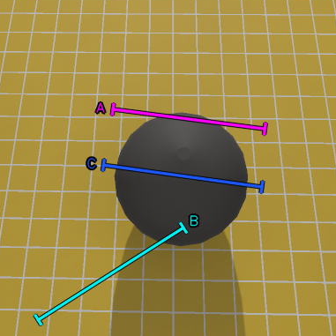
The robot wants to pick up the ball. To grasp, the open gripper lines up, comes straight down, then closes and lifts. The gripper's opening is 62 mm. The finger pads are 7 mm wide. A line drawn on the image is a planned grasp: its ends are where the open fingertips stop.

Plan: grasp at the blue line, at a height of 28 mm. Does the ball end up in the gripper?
Yes
